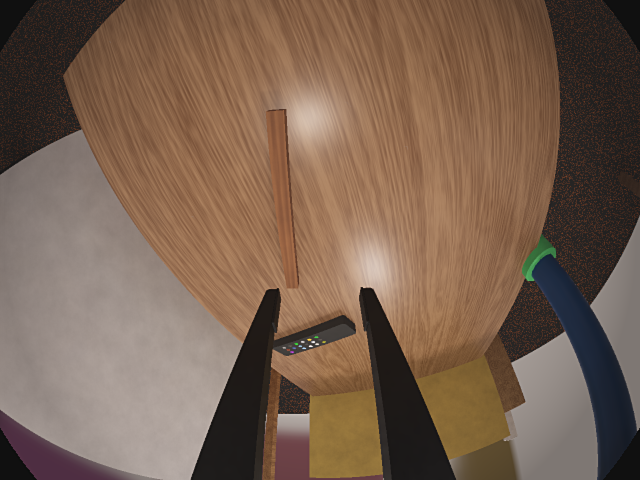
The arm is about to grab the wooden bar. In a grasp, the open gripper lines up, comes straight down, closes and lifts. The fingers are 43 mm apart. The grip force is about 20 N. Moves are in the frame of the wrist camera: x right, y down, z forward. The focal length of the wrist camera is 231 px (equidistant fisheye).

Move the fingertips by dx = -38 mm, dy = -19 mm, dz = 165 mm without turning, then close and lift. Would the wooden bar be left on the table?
No

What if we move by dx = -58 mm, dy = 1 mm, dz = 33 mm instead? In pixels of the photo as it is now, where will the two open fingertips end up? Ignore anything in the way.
(211, 281) and (267, 283)

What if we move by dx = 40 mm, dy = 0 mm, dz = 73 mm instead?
(341, 274) and (389, 272)

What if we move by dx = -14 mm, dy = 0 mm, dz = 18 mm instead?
(263, 286) and (332, 286)

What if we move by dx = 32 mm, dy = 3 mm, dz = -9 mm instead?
(340, 303) and (420, 298)
